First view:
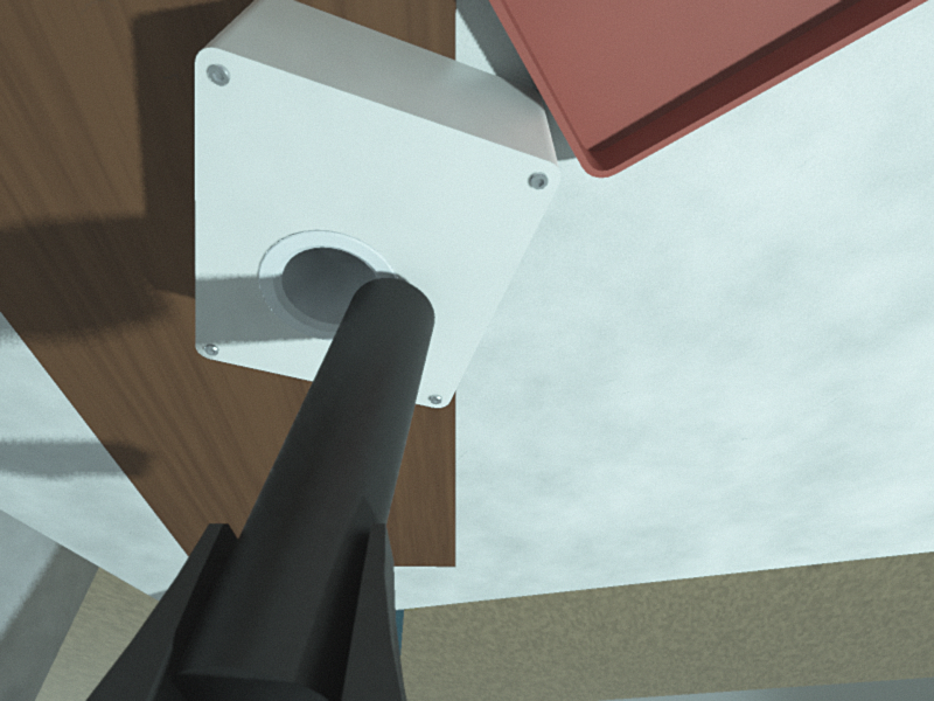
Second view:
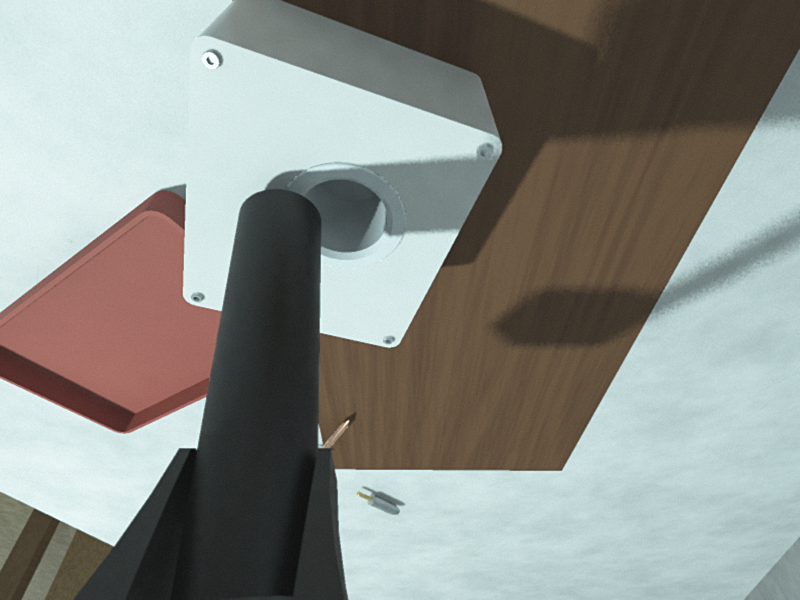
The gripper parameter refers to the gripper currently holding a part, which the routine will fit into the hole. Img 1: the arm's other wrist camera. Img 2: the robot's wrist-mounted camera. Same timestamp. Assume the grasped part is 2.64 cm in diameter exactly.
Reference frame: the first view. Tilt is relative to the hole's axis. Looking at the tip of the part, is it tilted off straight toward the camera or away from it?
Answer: Away
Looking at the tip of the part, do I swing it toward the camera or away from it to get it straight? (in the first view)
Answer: Toward
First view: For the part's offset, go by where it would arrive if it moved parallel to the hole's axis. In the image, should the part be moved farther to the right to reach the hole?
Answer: No
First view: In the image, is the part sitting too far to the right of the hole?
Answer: Yes
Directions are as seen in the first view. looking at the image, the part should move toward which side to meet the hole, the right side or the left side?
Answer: the left side
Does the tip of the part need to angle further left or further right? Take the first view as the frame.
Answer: Further left
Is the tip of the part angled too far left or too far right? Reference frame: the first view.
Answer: Too far right
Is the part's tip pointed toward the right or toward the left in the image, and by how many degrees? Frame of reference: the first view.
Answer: Toward the right, 7°
